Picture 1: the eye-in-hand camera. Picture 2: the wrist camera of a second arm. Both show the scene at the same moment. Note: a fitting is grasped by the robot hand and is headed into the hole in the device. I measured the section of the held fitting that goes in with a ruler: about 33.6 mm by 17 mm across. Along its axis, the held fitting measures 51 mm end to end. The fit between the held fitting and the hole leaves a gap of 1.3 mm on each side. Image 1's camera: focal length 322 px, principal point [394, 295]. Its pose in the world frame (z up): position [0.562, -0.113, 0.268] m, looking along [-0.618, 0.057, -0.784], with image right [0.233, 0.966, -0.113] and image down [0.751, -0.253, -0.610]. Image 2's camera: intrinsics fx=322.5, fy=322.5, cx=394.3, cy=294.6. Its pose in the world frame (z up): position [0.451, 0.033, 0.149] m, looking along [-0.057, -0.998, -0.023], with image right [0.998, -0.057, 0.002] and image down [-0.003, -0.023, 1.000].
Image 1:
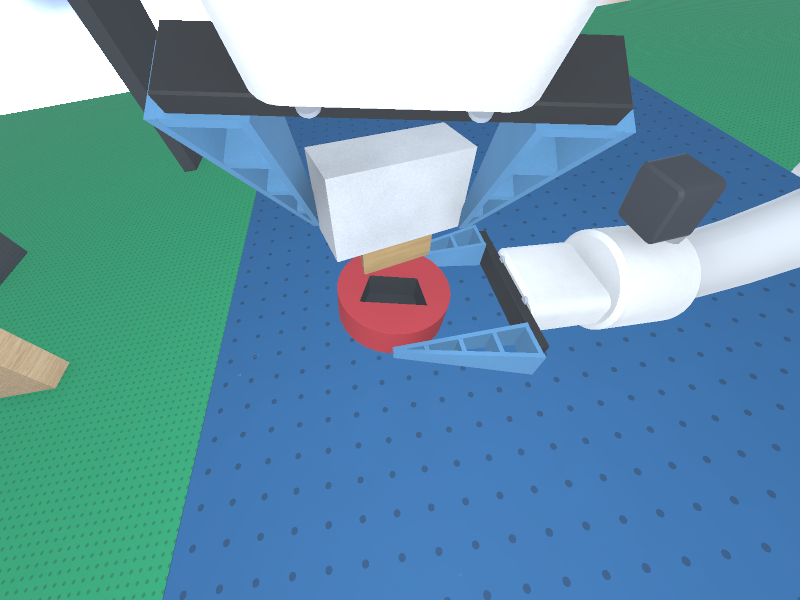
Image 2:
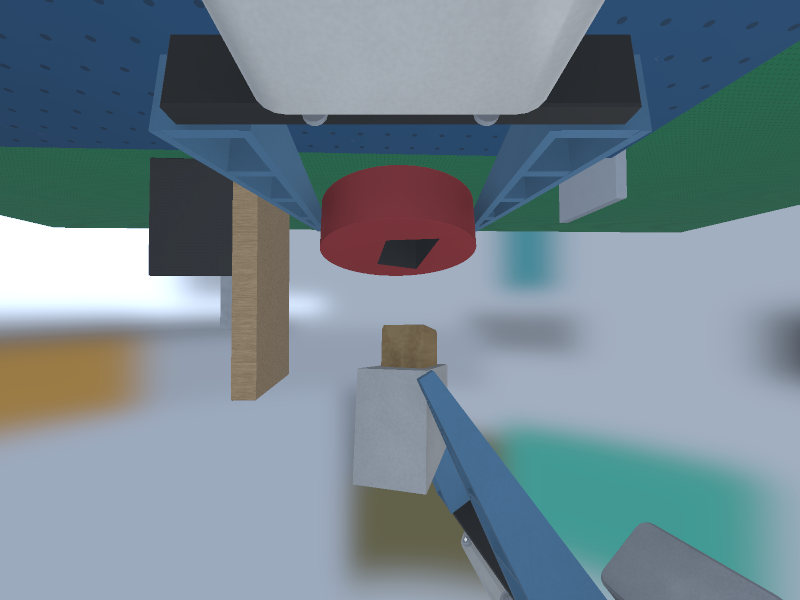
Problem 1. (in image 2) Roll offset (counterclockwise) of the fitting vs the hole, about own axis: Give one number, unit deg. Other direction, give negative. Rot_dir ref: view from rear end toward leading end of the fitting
+26
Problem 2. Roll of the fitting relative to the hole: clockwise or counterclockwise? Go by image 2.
Counterclockwise
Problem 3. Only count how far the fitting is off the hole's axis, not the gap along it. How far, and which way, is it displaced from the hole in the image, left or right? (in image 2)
2.3 mm right
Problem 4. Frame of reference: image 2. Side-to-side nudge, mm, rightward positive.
-2.3 mm
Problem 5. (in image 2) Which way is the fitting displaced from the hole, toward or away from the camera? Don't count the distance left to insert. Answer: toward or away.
away
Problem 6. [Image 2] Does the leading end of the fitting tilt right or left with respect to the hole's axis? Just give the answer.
Right
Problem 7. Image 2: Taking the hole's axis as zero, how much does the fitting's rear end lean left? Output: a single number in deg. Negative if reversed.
+2
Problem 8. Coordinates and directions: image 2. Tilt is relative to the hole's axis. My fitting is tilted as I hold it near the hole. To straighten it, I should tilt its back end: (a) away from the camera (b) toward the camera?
b
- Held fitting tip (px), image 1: [389, 253]
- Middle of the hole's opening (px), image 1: [393, 289]
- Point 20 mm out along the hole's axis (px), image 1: [397, 264]
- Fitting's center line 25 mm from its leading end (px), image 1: [390, 209]
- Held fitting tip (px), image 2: [410, 327]
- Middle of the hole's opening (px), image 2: [404, 254]
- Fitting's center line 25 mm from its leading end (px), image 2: [410, 389]
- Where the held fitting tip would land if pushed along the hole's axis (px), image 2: [409, 258]
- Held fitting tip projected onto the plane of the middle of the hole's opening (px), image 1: [385, 293]
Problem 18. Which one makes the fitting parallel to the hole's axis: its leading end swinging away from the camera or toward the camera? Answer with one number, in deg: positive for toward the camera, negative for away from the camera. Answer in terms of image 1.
-1
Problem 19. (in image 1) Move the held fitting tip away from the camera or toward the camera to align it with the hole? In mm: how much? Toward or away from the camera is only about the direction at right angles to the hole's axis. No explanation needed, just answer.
Away, 3.8 mm
